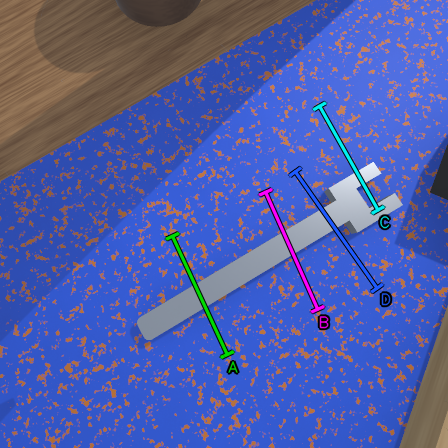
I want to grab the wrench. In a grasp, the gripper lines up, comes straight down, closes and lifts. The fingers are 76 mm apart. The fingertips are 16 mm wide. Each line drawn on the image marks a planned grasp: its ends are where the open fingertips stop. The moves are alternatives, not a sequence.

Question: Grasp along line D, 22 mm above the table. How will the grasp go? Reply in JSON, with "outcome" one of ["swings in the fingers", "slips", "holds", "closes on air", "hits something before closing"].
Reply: {"outcome": "closes on air"}

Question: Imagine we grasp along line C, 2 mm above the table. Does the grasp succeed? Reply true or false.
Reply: false
